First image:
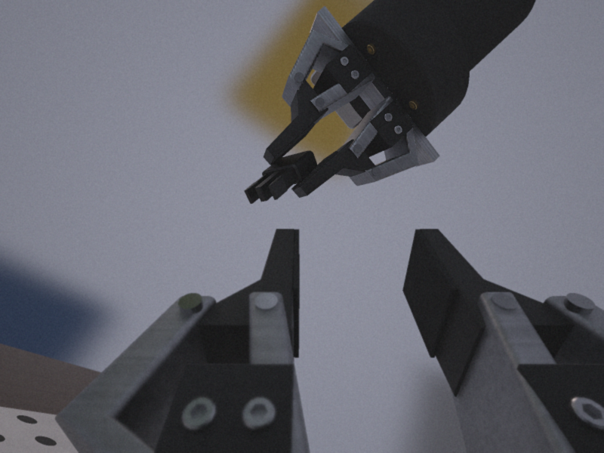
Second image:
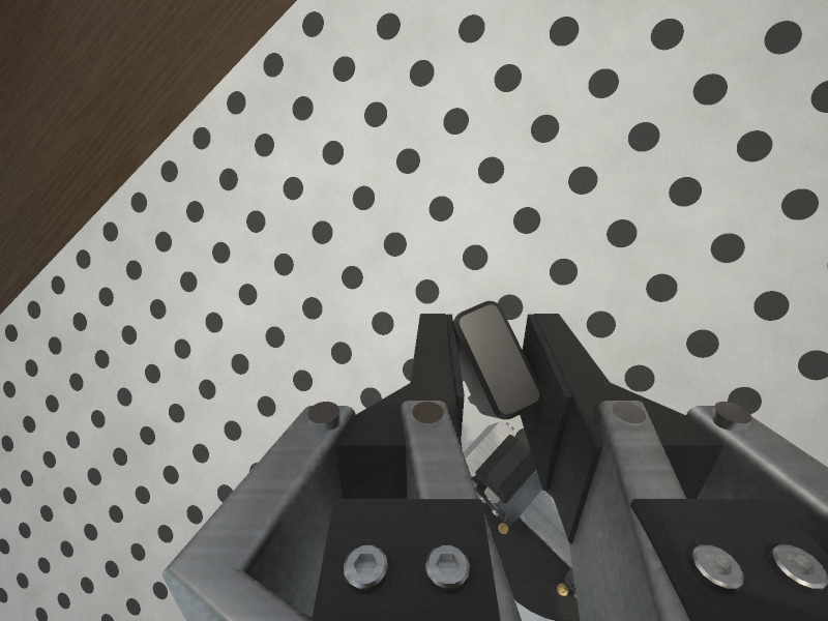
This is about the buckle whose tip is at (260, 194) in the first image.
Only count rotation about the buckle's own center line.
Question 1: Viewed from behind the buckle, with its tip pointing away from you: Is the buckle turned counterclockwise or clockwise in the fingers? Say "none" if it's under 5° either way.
counterclockwise
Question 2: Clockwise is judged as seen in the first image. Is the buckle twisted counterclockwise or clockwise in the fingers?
clockwise
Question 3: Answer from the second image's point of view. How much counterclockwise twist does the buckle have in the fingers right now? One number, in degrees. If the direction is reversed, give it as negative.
24
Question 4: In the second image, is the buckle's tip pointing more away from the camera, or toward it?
away
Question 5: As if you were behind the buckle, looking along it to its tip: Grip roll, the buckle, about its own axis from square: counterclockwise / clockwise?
counterclockwise
